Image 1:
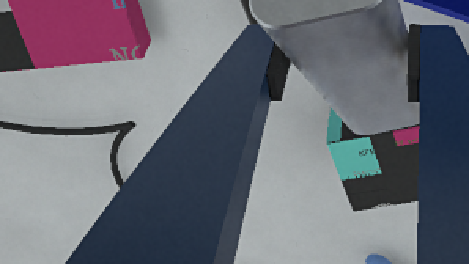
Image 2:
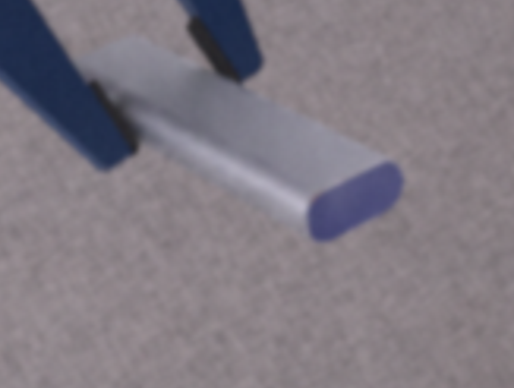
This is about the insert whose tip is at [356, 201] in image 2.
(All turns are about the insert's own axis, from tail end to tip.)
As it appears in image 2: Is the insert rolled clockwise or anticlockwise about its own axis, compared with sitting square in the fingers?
Clockwise

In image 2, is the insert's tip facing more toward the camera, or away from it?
Toward

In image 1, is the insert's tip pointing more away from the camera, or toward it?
Away
